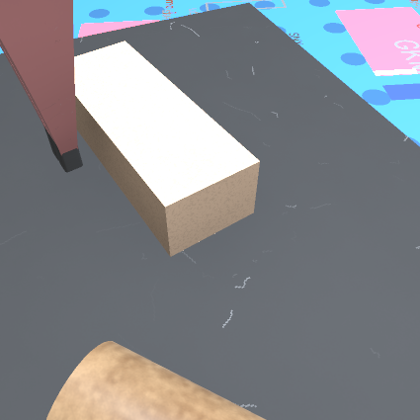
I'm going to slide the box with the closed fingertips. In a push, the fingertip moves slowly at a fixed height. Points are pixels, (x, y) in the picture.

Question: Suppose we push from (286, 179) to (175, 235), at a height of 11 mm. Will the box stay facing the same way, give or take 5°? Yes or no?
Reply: No
